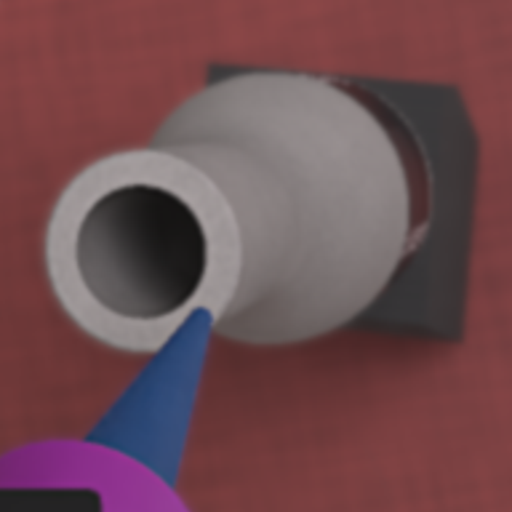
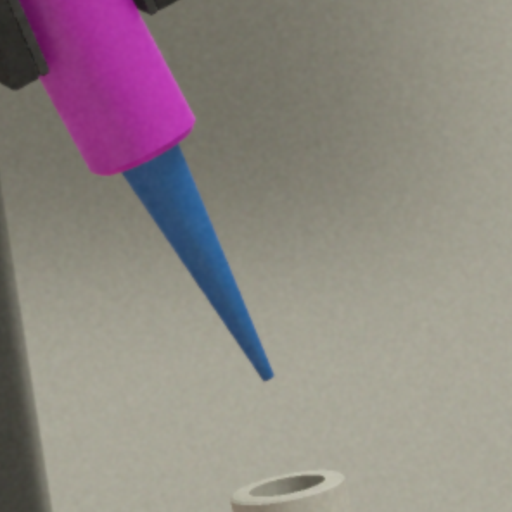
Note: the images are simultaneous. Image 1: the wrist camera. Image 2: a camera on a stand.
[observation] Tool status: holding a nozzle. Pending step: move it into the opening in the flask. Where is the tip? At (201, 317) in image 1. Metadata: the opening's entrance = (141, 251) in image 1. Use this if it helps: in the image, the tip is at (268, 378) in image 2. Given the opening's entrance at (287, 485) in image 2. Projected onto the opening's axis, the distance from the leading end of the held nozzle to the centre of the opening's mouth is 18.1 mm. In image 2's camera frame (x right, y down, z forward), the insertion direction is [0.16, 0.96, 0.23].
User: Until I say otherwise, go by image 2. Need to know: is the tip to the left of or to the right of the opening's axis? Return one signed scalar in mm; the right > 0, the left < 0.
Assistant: +0.5

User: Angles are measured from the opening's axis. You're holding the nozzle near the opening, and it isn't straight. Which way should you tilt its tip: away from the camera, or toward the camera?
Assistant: toward

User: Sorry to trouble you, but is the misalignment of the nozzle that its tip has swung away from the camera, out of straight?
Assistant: Yes

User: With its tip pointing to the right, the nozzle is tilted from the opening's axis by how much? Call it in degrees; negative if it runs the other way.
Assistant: +16

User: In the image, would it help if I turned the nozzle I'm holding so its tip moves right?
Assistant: No

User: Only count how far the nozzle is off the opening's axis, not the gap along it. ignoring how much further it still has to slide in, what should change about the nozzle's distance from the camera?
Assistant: make it farther

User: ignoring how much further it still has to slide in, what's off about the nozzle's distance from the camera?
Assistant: it's too close

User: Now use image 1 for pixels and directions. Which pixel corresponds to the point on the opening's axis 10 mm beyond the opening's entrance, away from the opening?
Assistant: (116, 260)

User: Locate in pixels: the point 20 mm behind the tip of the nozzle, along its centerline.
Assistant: (144, 432)

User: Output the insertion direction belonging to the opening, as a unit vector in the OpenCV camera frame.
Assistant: [0.27, 0.08, 0.96]

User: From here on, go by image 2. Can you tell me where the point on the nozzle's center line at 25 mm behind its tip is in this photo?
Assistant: (187, 227)

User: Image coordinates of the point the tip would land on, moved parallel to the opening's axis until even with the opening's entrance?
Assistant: (293, 497)

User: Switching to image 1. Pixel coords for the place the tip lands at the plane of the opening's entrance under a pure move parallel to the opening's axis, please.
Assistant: (239, 296)

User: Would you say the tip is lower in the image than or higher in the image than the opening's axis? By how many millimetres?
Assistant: 3.6 mm lower

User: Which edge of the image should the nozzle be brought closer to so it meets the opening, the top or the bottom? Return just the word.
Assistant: top
